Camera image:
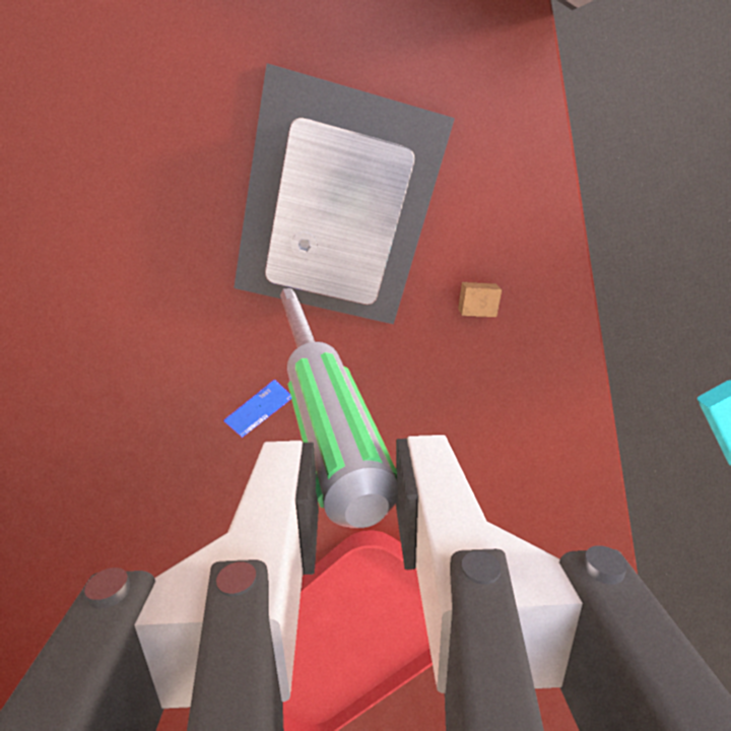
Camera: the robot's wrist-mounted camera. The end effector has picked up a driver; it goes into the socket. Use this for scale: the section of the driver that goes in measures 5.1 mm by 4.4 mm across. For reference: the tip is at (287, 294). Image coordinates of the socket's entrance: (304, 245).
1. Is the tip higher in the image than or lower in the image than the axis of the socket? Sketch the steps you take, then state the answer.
Tip at (287, 294), socket at (304, 245)
Gap along the axis ≈ 80.5 mm
Pushed straight in, it lands at (304, 243)
Its miss has a component of 1.7 px up in the image
Scale that way ≈ 2.05 px/mm
Offset = 1.7 / 2.05 = 0.8 mm
Answer: Higher

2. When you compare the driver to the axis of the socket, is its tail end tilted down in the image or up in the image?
Down

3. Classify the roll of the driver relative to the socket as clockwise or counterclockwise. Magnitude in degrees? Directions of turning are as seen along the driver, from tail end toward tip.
Counterclockwise, 15°

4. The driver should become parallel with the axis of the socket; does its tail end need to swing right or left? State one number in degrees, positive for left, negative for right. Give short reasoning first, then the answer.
Tip at (287, 294)
50 mm back along its center line: (312, 362)
If it were straight, that would be at (267, 354)
The difference has a component of 43.7 px right
At about 3.89 px/mm, that's 43.7 / 3.89 = 11.2 mm
Its tail end leans asin(11.2 / 50) = 13° that way, so its tip points left
Answer: +13
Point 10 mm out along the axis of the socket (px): (302, 250)
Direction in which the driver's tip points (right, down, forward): [-0.26, -0.48, 0.84]
